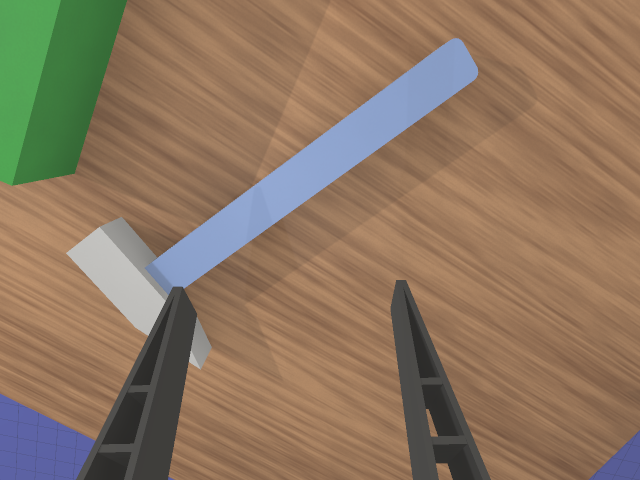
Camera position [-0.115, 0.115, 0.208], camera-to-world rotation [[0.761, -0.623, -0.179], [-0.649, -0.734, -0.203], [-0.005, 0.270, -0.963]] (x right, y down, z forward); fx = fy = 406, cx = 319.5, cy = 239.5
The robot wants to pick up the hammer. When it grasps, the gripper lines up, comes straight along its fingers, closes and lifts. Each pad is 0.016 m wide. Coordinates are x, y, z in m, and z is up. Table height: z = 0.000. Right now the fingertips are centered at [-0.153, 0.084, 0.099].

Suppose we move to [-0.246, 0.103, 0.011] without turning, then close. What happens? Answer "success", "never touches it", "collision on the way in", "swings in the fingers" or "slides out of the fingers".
success
